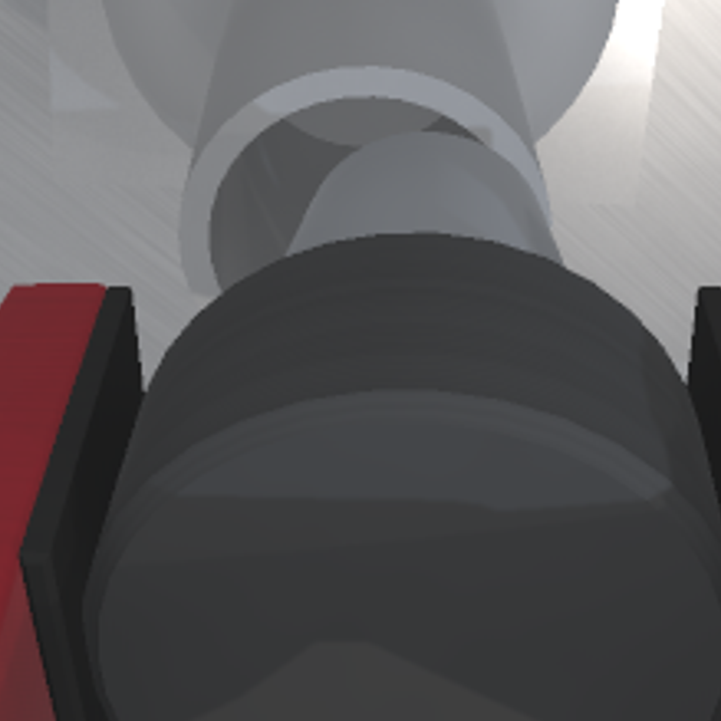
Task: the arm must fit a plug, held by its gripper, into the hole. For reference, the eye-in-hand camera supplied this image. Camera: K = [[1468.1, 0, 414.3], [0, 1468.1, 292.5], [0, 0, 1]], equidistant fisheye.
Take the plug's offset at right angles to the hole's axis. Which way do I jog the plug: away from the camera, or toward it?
away

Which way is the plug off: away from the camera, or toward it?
toward

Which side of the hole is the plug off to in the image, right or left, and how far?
Right, 5 mm

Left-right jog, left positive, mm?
5 mm

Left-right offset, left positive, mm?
-5 mm

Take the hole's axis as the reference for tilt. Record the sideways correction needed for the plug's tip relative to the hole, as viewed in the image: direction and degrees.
Left, 3°

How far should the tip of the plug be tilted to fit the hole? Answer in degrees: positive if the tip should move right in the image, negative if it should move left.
-3°

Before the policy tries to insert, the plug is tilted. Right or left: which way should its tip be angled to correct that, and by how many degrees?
Left, 3 degrees
